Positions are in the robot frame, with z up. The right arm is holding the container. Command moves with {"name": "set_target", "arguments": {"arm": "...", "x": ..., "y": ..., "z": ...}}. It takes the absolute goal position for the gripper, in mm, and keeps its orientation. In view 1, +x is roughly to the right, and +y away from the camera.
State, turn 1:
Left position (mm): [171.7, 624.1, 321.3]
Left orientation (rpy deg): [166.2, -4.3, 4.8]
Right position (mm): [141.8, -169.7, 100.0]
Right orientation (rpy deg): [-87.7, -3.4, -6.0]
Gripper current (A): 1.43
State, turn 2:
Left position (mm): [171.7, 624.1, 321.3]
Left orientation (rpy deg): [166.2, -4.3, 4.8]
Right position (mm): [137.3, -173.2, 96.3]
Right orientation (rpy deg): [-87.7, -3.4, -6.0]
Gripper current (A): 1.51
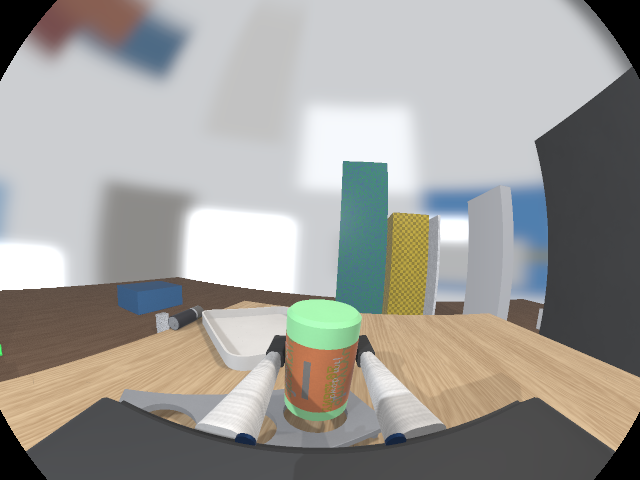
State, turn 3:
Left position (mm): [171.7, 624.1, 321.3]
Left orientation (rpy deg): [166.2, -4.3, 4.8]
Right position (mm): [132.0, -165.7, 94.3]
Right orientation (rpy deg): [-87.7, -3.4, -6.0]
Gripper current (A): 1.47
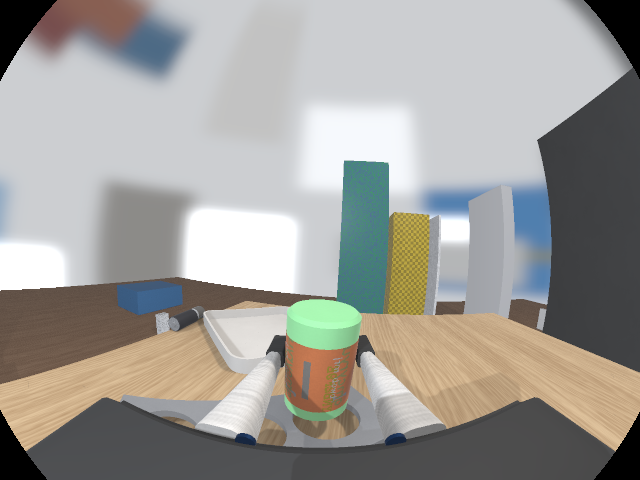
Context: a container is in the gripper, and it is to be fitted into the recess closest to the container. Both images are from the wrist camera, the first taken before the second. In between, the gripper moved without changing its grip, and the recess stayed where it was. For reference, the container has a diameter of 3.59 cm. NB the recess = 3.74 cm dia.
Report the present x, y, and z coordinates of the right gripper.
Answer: [132.0, -165.7, 94.3]
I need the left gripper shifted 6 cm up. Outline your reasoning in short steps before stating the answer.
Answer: Now at [171.7, 624.1, 321.3]
Move by [0.0, 0.0, 60.0]
x: 171.7 + 0.0 = 171.7
y: 624.1 + 0.0 = 624.1
z: 321.3 + 60.0 = 381.3
=> {"name": "set_target", "arguments": {"arm": "left", "x": 171.7, "y": 624.1, "z": 381.3}}
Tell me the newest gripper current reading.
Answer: 1.47 A
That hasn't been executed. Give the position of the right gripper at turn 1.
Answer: [141.8, -169.7, 100.0]
